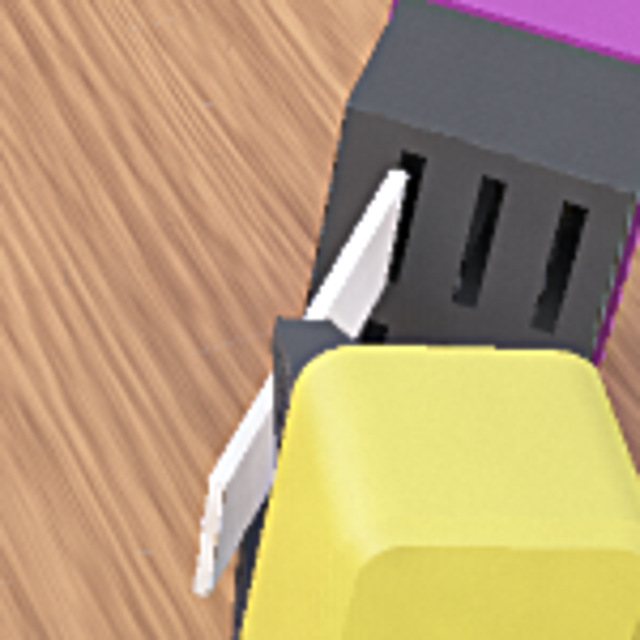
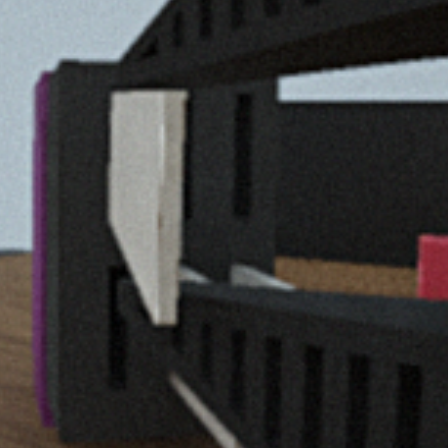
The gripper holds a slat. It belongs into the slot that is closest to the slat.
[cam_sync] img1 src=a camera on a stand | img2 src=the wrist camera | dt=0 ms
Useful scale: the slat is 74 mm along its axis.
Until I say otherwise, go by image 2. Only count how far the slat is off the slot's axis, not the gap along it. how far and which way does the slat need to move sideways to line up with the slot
1.2 mm right
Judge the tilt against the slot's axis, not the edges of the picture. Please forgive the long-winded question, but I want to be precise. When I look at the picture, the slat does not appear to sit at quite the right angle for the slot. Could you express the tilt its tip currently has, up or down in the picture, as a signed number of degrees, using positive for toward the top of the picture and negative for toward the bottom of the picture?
+5°
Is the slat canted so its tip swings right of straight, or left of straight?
Right
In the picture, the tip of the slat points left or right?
right
